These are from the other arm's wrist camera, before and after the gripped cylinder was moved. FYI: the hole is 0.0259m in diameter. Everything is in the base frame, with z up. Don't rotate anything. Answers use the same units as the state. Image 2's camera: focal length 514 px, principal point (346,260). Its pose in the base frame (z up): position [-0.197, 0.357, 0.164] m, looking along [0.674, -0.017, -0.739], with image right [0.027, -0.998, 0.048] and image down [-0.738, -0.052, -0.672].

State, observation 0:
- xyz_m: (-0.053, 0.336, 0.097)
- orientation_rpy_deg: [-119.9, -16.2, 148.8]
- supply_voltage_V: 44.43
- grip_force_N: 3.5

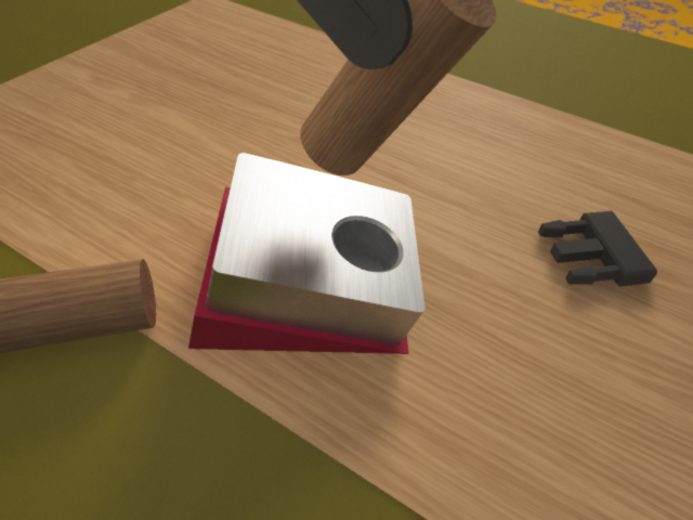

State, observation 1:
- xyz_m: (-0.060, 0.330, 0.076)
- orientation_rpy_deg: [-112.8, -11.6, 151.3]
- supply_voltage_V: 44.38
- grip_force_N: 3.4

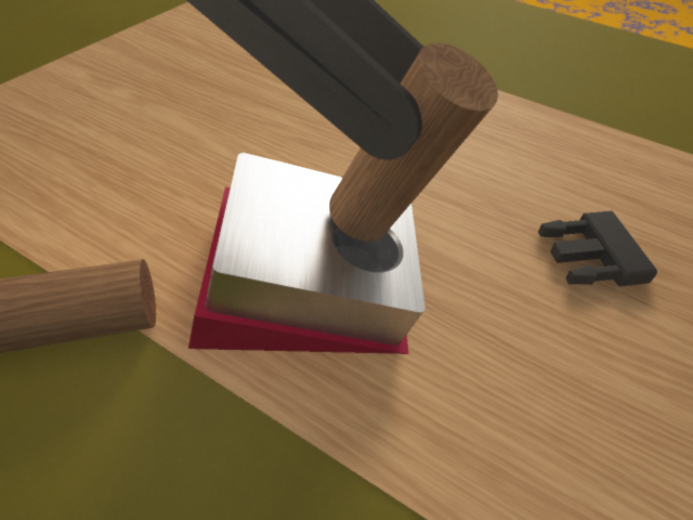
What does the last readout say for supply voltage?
44.38 V
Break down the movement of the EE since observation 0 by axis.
(-0.007, -0.006, -0.021)
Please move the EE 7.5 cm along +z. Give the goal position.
(-0.060, 0.330, 0.151)
